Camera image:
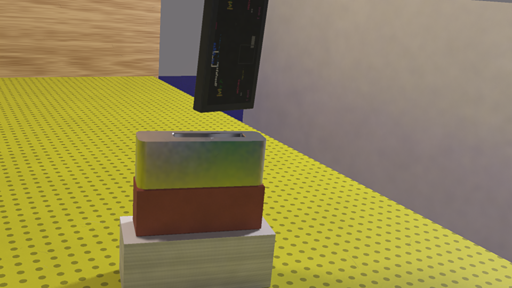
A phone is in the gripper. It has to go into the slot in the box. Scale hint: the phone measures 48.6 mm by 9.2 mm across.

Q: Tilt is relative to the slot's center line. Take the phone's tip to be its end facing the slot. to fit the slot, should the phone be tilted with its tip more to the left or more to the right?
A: right

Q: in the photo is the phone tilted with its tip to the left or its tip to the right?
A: left

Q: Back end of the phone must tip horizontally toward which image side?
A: Left

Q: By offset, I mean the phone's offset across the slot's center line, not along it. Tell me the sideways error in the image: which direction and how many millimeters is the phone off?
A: Right, 8.9 mm

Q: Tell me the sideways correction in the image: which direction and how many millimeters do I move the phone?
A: Left, 8.9 mm

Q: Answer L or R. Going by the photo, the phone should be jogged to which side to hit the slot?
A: L
